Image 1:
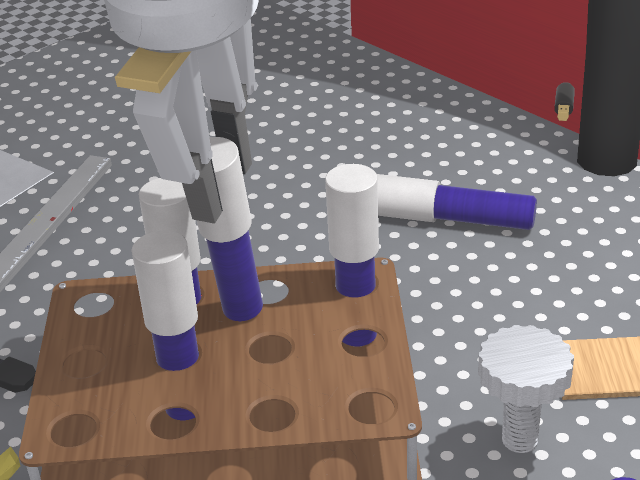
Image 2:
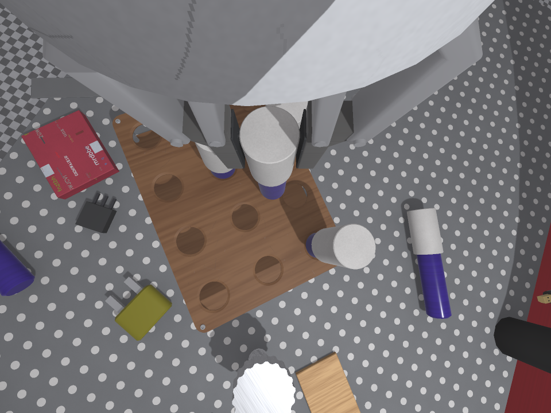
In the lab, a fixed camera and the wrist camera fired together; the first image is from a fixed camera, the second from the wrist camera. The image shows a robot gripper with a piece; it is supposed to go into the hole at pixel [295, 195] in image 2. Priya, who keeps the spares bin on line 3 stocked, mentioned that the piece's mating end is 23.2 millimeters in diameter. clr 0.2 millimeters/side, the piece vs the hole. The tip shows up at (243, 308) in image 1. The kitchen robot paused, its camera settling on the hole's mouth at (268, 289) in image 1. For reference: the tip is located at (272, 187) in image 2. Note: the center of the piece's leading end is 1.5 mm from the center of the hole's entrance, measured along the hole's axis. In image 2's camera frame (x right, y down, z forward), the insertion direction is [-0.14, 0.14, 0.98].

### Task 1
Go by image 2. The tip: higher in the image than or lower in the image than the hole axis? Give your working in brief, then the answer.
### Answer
Tip at (272, 187), hole at (295, 195)
Gap along the axis ≈ 1.5 mm
Pushed straight in, it lands at (272, 188)
Its miss has a component of 6.4 px toward the top of the picture
Scale that way ≈ 1.05 px/mm
Offset = 6.4 / 1.05 = 6.1 mm
Final answer: Higher

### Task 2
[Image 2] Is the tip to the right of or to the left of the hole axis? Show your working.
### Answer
Tip at (272, 187), hole at (295, 195)
Gap along the axis ≈ 1.5 mm
Pushed straight in, it lands at (272, 188)
Its miss has a component of 23.1 px to the left
Scale that way ≈ 1.06 px/mm
Offset = 23.1 / 1.06 = 21.8 mm
Final answer: Left

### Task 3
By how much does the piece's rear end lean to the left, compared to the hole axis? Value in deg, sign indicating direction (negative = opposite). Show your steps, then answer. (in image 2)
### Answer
Tip at (272, 187)
50 mm back along its center line: (271, 172)
If it were straight, that would be at (281, 172)
The difference has a component of 9.7 px to the left
At about 1.37 px/mm, that's 9.7 / 1.37 = 7.1 mm
Its rear end leans asin(7.1 / 50) = 8° that way, so its tip points to the right
Final answer: +8

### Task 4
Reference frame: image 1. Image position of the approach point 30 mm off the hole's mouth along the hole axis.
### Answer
(264, 248)

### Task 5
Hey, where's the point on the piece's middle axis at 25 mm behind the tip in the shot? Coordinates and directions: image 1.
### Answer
(236, 278)

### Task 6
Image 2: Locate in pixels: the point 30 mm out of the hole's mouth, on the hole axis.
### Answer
(303, 188)

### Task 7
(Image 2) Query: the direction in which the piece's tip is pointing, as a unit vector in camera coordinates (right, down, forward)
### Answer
[0.00, 0.14, 0.99]

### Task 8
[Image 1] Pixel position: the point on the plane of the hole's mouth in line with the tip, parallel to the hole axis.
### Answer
(243, 310)

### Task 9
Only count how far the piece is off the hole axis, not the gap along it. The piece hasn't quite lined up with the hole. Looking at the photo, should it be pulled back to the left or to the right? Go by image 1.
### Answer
It should be pulled back to the right.

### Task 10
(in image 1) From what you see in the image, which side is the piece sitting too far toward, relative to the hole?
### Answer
The left
